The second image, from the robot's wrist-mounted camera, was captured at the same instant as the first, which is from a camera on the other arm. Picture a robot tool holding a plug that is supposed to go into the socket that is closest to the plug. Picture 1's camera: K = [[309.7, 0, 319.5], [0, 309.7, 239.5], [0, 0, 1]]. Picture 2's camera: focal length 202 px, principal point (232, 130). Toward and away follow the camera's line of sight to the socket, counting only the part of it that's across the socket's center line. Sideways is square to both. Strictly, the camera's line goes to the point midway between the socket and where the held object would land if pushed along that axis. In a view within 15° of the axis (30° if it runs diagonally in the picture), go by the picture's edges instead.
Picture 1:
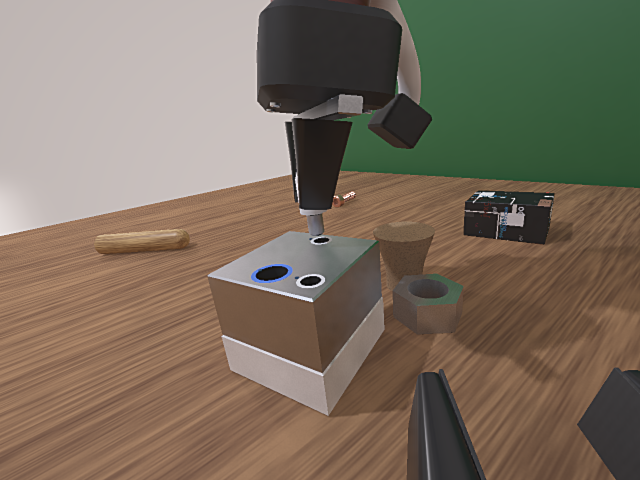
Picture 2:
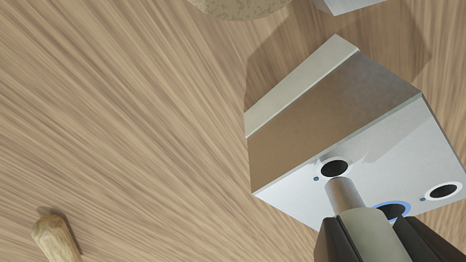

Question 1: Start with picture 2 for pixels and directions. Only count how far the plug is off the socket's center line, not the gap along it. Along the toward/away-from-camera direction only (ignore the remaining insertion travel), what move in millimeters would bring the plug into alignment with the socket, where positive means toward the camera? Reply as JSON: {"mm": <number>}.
{"mm": 1.8}

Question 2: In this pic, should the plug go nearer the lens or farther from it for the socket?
Nearer

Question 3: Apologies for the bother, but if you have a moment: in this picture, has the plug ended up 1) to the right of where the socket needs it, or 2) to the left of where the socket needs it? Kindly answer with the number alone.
2

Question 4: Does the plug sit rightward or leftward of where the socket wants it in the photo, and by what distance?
Leftward, 1.2 mm
